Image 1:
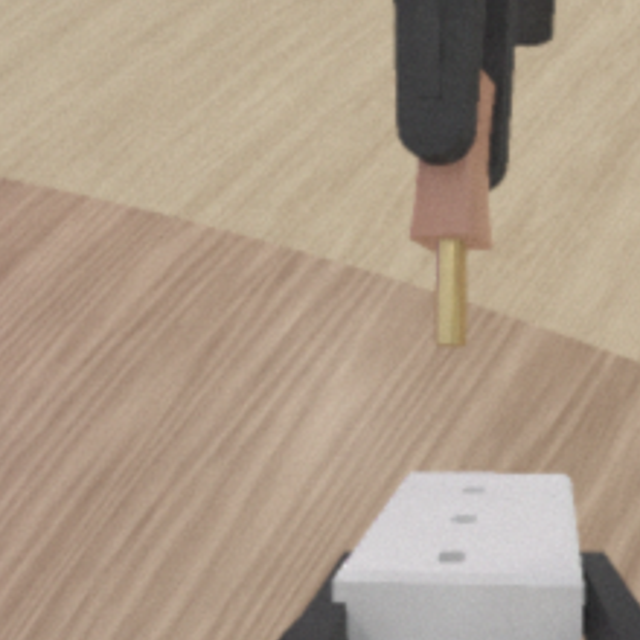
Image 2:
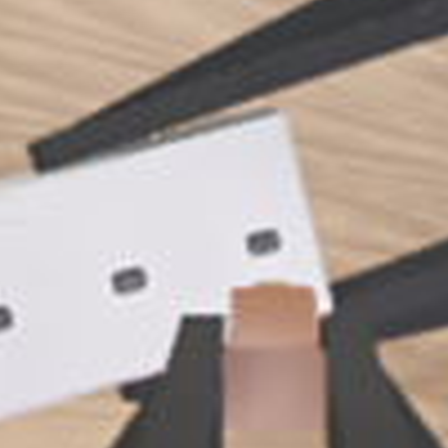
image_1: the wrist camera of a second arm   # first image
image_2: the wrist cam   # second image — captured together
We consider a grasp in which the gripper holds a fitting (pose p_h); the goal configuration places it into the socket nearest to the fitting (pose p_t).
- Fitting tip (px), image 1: [450, 345]
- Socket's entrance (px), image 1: [451, 557]
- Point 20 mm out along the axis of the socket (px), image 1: [450, 412]
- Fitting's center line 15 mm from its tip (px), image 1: [452, 237]
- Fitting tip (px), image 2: [272, 292]
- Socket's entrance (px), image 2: [263, 242]
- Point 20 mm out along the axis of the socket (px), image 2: [287, 269]
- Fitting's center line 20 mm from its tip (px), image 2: [273, 336]
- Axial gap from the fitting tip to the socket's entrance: 28.6 mm
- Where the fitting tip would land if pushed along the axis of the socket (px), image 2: [240, 251]
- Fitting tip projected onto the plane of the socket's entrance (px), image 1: [452, 549]

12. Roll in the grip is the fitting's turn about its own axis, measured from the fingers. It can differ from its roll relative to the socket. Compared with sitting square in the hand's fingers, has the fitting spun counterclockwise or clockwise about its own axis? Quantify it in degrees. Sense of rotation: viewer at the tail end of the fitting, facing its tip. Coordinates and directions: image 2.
Hard to tell from this view: somewhere between 14 deg clockwise and 19 deg counterclockwise. I'd look again from closer, or from another side.

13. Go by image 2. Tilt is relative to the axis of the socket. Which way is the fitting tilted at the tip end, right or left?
Right

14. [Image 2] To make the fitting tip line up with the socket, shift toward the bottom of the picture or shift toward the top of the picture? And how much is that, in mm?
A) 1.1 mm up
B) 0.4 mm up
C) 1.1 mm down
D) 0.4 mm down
A

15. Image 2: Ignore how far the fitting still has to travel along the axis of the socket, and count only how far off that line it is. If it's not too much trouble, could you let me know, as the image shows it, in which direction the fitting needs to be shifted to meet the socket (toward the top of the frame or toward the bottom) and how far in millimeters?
Toward the top of the frame, 1.1 mm

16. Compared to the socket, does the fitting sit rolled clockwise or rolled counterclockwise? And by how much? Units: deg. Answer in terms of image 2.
Can't tell exactly from this view: probably between 39 deg clockwise and 6 deg clockwise. I'd look again from closer, or from another side.

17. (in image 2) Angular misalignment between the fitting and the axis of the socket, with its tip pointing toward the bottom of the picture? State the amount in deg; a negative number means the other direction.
-2

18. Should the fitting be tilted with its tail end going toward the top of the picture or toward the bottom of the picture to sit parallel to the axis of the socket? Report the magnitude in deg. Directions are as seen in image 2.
2 deg up
